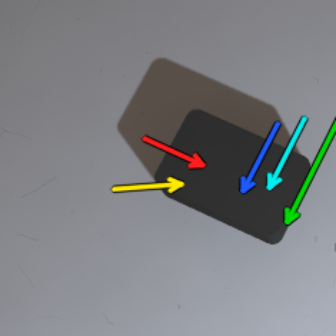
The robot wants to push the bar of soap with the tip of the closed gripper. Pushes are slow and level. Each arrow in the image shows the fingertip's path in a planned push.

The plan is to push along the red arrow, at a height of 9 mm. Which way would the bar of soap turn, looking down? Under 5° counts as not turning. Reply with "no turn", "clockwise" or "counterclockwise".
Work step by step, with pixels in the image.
The push goes from (144, 138) to (203, 165).
In the image, it goes mostly right.
The center of mass is at (234, 176).
The push's line passes through the center of mass.
Pushing right, through the center of mass, slides it with almost no turn.
Answer: no turn
